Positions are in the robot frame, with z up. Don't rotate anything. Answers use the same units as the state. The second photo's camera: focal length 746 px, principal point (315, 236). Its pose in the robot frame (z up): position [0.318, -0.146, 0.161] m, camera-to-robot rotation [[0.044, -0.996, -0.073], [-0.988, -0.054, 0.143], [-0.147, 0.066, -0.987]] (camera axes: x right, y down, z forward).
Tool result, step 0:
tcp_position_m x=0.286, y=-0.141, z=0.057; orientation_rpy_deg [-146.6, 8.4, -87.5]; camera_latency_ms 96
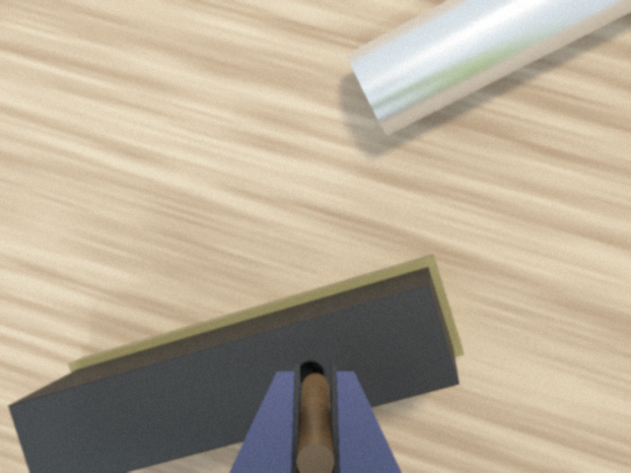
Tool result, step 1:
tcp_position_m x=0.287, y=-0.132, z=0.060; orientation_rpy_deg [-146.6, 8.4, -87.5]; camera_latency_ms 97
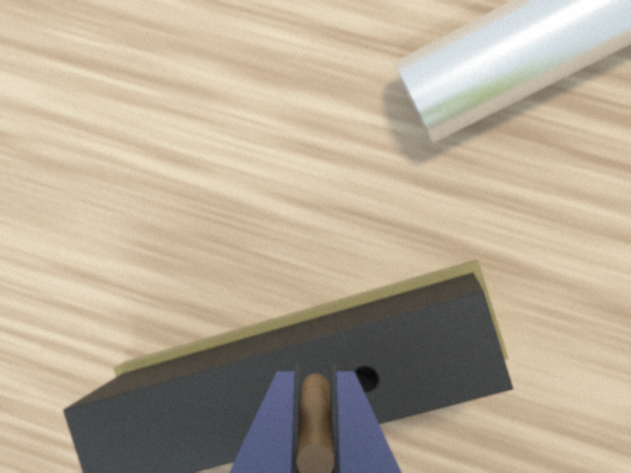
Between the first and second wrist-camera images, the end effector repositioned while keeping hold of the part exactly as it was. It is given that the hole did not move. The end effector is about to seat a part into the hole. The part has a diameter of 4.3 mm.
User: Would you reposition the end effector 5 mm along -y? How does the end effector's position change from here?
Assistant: x=0.000, y=-0.005, z=0.000
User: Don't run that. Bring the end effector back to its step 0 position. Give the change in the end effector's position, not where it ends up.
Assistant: x=-0.001, y=-0.009, z=-0.003
